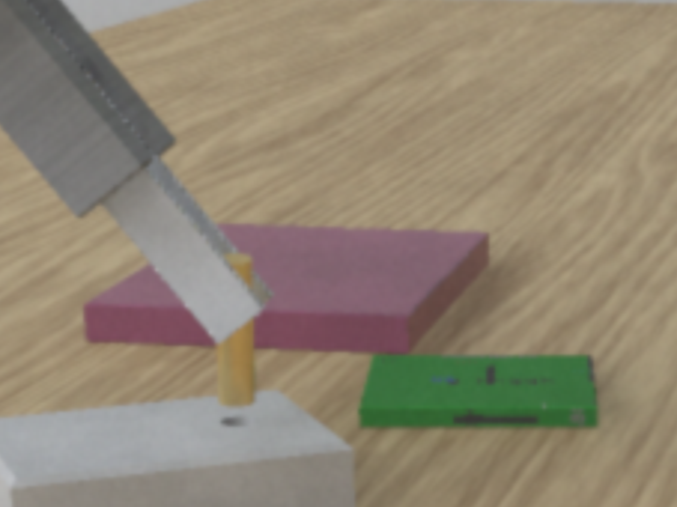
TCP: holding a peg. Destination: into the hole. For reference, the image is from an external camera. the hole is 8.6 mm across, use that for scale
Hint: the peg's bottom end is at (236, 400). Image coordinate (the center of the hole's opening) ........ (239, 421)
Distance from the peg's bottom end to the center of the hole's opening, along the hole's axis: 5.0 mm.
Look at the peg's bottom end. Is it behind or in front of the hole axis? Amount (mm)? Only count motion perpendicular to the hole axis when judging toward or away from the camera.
Unclear from this view: probably between 5.0 mm in front and 6.0 mm behind. I'd look again from closer, or from another side.
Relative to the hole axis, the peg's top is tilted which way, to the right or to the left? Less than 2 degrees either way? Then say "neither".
neither
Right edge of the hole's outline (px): (258, 420)
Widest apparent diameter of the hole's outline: 38 px
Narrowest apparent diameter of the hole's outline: 10 px
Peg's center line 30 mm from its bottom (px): (233, 273)
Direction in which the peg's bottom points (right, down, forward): [-0.03, 0.94, 0.33]
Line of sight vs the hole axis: 75 degrees
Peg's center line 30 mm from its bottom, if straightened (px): (232, 270)
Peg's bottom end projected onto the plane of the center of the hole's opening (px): (237, 422)
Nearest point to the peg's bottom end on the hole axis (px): (238, 400)
